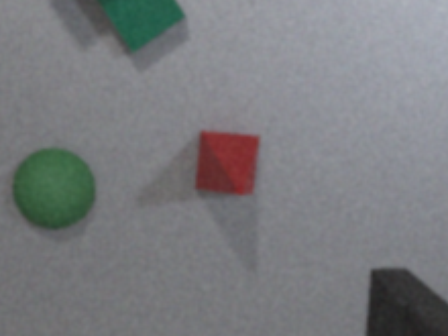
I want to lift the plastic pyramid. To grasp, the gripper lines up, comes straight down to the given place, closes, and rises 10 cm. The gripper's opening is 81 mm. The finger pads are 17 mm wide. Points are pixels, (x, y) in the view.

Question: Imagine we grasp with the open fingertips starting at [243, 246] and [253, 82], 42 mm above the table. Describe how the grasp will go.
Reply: It's held firmly, and lifts cleanly.
